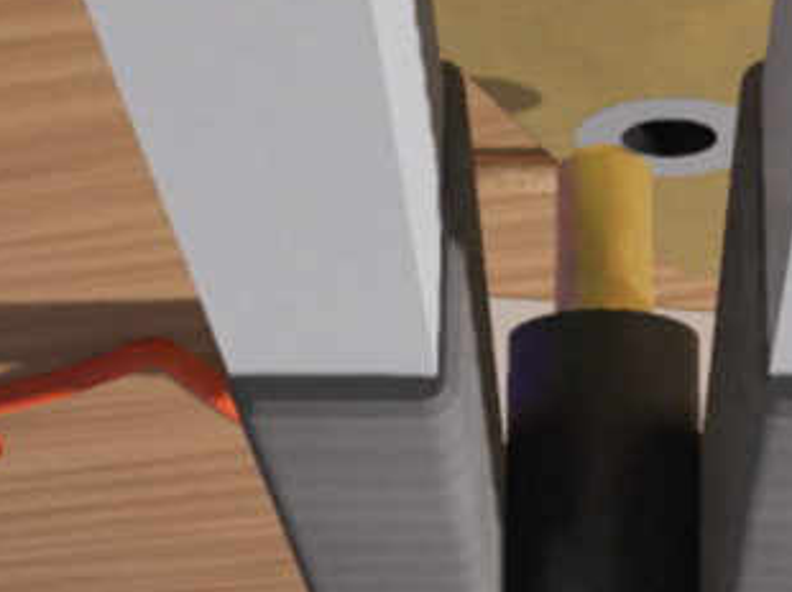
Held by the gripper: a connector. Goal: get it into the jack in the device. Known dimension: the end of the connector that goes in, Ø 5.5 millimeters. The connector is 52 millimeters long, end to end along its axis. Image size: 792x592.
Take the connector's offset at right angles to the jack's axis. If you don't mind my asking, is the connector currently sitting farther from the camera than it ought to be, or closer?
closer
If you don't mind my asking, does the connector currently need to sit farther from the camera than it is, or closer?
farther
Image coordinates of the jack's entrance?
(669,137)
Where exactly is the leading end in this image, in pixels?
(603,157)
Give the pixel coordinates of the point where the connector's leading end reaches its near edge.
(603,143)
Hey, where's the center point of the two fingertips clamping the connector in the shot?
(602,581)
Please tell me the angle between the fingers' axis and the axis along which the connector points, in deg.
97 degrees
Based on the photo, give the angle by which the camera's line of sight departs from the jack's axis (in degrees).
66 degrees
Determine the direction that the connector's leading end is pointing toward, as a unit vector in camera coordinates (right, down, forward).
[0.00, -0.98, 0.19]
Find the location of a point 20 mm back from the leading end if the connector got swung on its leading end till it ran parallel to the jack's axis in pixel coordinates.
(603,495)
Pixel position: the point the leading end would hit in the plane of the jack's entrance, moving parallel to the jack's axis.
(603,102)
